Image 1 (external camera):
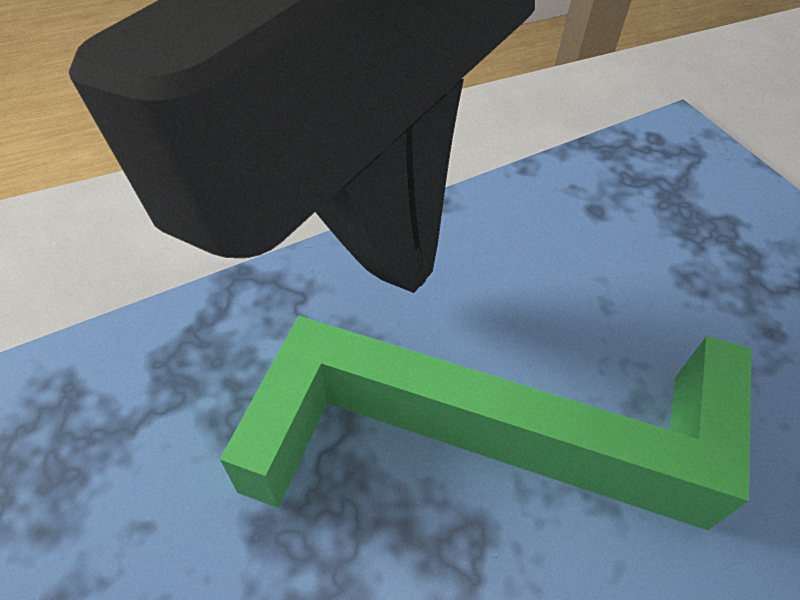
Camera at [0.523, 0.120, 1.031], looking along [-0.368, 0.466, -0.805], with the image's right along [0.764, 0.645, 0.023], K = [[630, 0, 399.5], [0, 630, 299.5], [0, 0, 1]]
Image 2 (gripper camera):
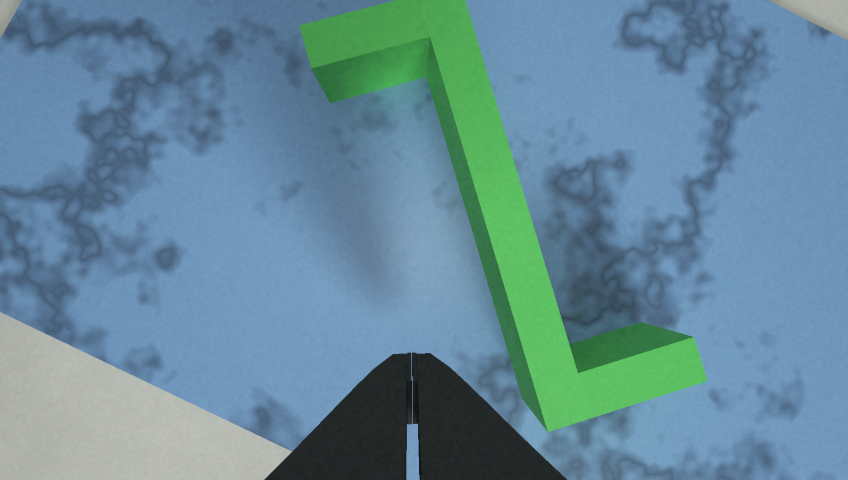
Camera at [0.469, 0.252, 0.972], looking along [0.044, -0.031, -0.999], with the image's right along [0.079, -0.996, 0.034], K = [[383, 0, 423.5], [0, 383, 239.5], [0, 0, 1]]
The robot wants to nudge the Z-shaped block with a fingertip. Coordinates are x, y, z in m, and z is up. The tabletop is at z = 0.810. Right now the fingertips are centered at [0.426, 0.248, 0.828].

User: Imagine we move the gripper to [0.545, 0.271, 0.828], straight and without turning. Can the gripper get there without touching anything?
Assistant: No

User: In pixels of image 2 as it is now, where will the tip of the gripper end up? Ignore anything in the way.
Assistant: [376, 53]
